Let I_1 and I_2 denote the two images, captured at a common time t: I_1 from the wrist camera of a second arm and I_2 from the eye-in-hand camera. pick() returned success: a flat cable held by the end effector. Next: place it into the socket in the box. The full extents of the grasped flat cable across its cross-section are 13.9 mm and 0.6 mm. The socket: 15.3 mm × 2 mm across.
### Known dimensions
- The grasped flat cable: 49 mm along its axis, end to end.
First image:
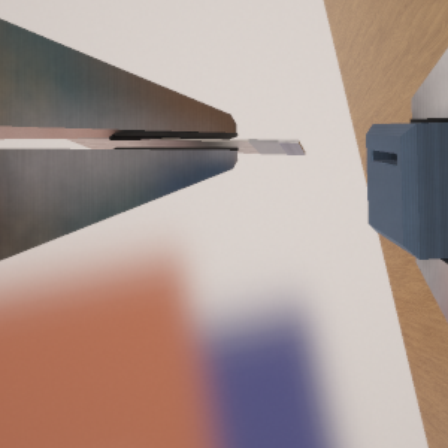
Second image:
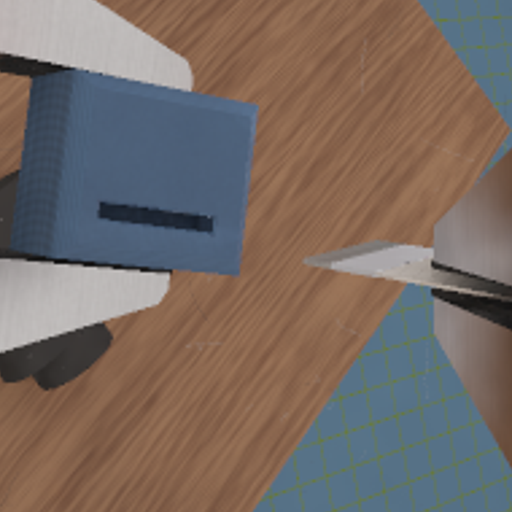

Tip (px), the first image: [302, 148]
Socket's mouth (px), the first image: [383, 157]
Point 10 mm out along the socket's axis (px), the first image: [328, 159]
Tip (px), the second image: [341, 251]
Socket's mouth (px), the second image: [158, 217]
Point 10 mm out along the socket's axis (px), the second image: [201, 221]
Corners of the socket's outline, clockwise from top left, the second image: [101, 201], [215, 216], [213, 233], [99, 219]
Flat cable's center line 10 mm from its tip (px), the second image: [413, 263]
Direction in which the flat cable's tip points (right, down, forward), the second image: [-0.70, -0.08, 0.71]
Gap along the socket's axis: 12 mm
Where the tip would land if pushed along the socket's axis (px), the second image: [284, 245]
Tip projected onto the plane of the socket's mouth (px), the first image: [357, 146]
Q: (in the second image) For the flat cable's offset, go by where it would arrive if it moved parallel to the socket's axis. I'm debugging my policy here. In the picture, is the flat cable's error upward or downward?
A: Downward
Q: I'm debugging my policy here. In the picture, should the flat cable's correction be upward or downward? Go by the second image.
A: Upward
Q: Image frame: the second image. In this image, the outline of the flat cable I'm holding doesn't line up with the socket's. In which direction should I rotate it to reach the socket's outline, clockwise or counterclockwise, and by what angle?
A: Clockwise, 13°.
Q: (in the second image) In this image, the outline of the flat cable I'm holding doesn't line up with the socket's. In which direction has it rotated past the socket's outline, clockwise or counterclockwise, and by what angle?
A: Counterclockwise, 13°.
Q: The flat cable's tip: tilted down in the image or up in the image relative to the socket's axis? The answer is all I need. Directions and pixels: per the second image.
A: Up
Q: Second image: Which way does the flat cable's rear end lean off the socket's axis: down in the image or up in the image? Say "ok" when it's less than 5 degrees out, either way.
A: ok
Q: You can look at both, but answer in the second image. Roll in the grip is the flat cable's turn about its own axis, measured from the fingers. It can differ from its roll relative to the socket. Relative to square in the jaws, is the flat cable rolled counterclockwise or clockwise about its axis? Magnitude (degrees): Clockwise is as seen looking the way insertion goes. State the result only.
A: Counterclockwise, 6 degrees
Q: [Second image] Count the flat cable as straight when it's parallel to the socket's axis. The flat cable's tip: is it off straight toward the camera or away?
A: Toward, by 15°.
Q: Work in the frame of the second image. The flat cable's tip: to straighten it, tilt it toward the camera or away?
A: Away, by 15°.
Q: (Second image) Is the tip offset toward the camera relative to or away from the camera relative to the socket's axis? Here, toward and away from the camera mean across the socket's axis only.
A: Away
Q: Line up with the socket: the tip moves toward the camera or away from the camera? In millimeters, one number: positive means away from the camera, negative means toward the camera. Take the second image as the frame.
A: -18
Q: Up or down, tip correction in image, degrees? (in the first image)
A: Up 3°
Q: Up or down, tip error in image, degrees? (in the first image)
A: Down 3°
